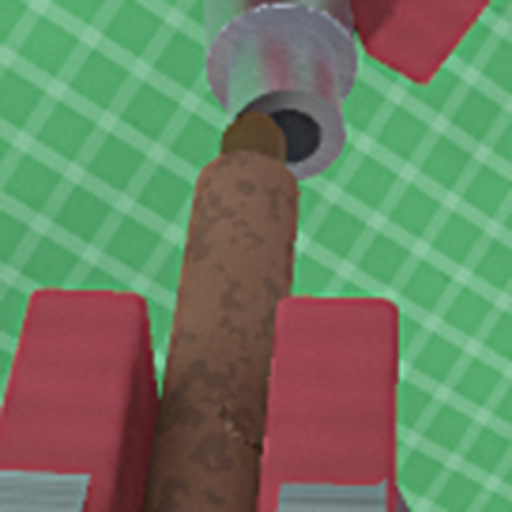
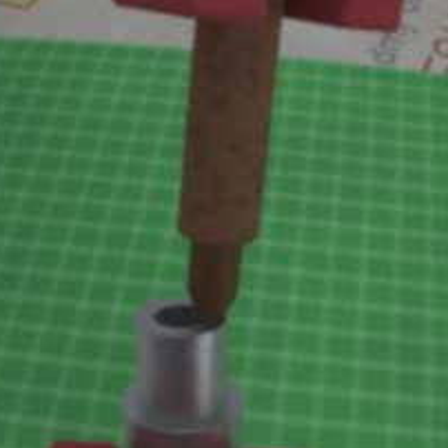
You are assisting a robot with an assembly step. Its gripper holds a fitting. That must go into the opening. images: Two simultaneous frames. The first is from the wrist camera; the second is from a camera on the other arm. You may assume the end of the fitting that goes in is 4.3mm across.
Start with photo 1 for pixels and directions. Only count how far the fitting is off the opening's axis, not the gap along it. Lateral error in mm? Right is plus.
-2.0 mm
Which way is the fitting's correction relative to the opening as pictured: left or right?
Right
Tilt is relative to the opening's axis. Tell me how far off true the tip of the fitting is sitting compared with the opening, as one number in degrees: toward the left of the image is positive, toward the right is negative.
-6.3°
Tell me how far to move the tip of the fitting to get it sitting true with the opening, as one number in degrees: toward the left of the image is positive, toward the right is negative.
6.3°
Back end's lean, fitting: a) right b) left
b
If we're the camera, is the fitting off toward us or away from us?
toward us
